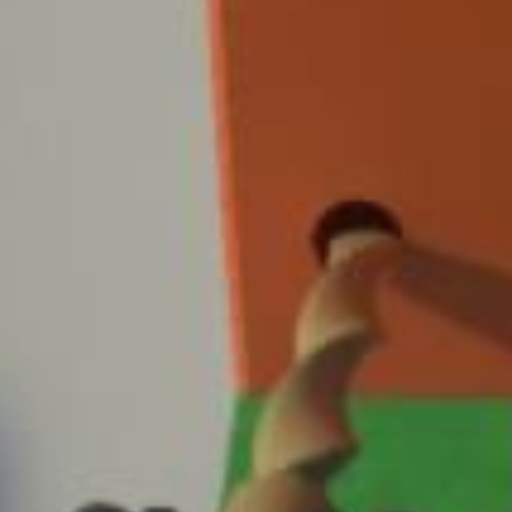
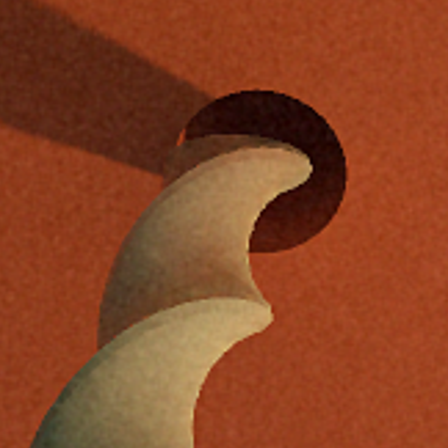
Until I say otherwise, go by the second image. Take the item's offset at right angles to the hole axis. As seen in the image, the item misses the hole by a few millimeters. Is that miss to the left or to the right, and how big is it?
To the left, 1.1 mm
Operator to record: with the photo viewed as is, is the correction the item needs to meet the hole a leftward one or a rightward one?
Rightward
